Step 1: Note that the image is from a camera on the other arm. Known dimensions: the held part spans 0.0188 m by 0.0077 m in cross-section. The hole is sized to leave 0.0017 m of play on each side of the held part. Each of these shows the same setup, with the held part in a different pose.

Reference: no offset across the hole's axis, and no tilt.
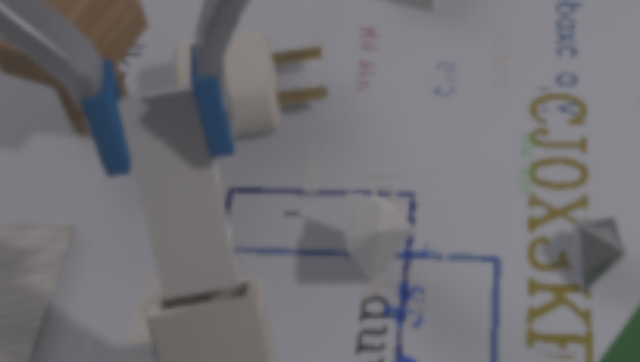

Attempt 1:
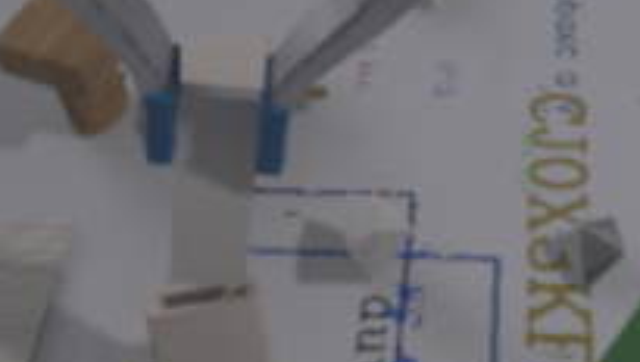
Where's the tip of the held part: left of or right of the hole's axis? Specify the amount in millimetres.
right, 1.9 mm
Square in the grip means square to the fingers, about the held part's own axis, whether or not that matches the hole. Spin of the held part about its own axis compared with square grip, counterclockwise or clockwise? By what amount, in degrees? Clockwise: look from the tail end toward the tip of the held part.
counterclockwise, 2°
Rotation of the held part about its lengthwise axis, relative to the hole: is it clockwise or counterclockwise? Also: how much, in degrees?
clockwise, 1°
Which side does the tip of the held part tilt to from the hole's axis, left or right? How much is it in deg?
left, 14°
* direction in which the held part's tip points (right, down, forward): [-0.13, 0.87, 0.48]

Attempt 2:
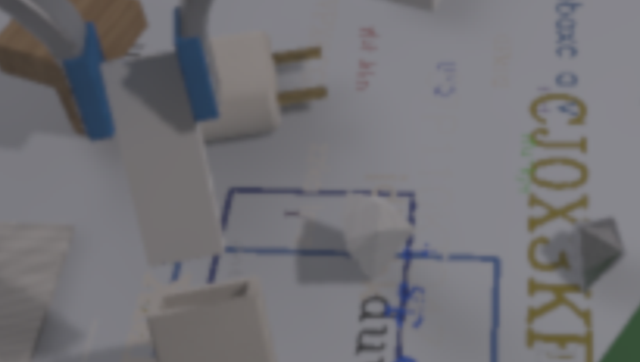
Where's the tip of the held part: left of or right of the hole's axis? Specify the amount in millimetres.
left, 1.9 mm
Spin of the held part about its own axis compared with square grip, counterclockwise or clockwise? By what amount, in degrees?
0°
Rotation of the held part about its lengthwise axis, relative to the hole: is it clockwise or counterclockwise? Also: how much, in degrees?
0°
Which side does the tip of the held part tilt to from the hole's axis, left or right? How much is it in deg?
0°
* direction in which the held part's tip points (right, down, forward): [0.17, 0.94, 0.29]
